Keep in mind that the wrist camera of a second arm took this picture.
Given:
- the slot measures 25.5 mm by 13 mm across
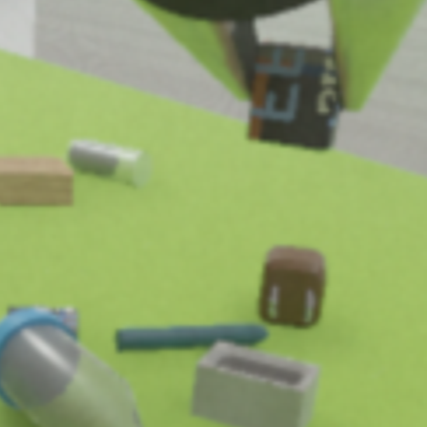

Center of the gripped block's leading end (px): [289, 144]
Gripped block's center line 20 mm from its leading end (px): [301, 64]
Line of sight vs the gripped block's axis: 81 degrees
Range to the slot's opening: 25.4 cm
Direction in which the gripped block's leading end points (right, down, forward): [-0.08, 0.91, 0.41]
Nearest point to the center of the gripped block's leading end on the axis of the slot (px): [292, 145]
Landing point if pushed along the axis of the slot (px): [256, 363]
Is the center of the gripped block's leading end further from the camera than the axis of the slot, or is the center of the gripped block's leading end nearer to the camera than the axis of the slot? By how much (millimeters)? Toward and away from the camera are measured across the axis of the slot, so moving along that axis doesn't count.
Unclear from this view: probably between 6.0 mm nearer and 5.0 mm further. I'd look again from closer, or from another side.
